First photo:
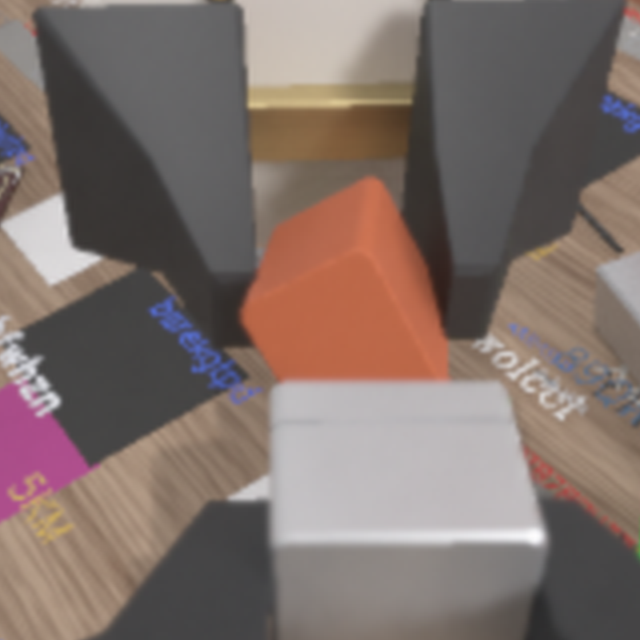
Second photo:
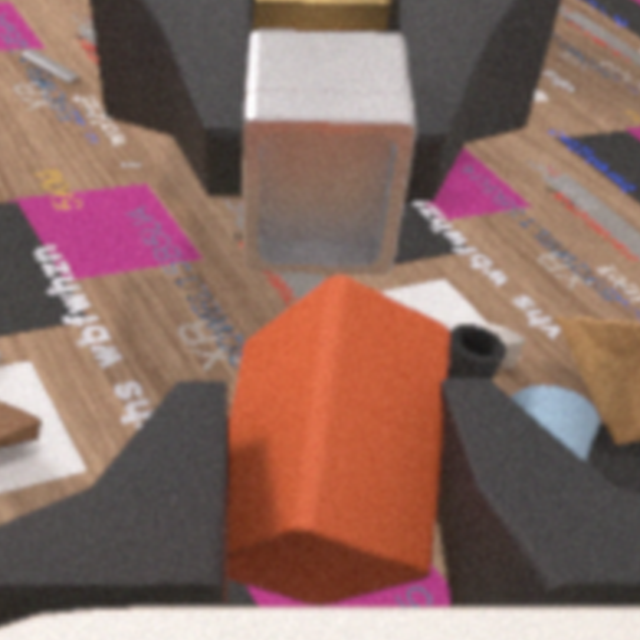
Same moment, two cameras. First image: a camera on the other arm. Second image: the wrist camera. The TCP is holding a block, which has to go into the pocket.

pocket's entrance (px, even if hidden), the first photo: (380, 492)
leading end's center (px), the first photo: (346, 361)
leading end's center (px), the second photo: (342, 336)
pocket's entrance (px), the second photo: (323, 203)
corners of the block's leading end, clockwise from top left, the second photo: (238, 345), (337, 269), (457, 327), (346, 391)
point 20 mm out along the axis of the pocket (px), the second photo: (325, 293)
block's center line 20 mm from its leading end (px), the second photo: (324, 466)
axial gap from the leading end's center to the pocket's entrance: 27.5 mm
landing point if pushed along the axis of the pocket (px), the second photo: (337, 208)
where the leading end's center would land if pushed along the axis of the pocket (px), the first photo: (359, 499)
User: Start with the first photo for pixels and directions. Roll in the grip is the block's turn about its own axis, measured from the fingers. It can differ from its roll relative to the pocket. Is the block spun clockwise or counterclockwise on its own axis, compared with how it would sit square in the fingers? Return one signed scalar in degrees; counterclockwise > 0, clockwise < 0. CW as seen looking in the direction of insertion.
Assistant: -29
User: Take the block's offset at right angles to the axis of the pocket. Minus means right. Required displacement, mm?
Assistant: -2.5 mm
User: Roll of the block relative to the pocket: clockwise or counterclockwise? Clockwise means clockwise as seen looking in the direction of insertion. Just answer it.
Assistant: clockwise
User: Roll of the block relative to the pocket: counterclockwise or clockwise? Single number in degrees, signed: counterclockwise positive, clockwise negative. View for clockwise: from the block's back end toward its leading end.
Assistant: -30
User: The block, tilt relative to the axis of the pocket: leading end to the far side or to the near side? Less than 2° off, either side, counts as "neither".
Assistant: near side
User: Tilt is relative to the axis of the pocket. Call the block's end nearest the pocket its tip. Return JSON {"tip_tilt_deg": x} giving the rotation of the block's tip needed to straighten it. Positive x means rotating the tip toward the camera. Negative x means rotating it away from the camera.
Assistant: {"tip_tilt_deg": -12}
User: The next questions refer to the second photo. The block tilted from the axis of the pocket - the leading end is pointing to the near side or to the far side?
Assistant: near side
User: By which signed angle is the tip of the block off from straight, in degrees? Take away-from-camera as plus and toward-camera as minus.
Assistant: -11°
